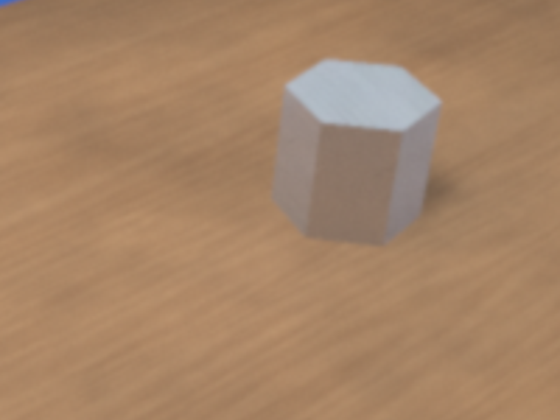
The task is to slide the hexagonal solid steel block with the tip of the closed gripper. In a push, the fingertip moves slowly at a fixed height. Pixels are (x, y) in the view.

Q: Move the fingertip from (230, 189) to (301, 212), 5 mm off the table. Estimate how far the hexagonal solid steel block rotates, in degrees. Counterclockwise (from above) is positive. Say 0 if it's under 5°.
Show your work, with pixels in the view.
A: In the view, it goes mostly right.
The center of mass is at (353, 151). Projected to the push's height, it's at (346, 194).
The push's line passes below the center of mass.
Pushing right, below the center of mass, turns it counterclockwise.
Answer: 20
